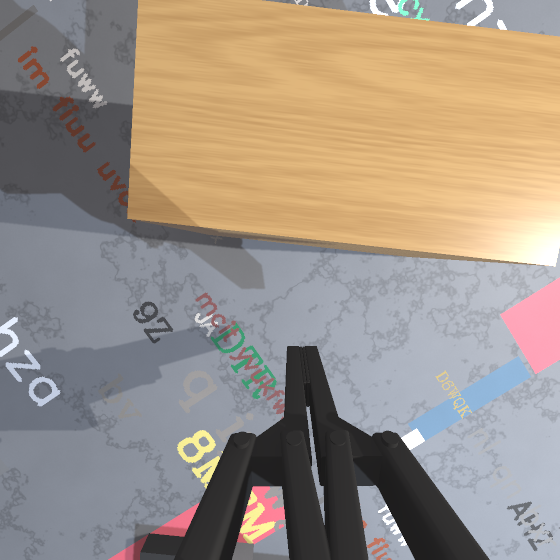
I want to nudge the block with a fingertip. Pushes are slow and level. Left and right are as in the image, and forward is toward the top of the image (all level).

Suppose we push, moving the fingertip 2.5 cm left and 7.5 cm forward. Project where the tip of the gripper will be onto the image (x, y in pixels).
(245, 194)

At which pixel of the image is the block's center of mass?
(328, 176)

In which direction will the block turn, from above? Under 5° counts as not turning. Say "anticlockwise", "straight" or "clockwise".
clockwise
